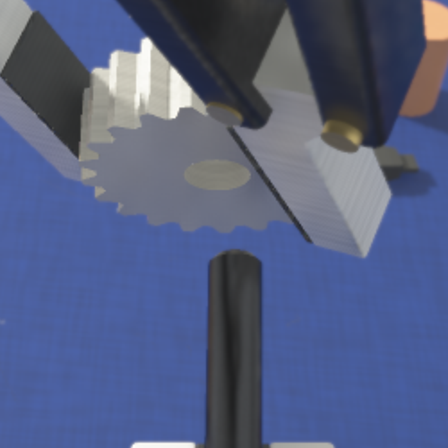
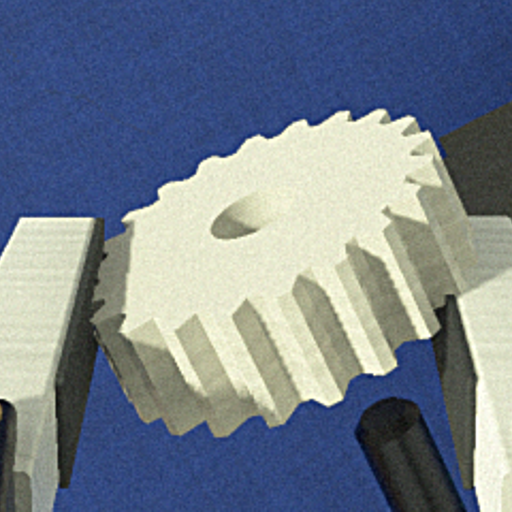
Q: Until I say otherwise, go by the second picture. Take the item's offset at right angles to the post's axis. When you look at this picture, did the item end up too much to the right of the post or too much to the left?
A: left

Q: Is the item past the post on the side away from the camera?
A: Yes
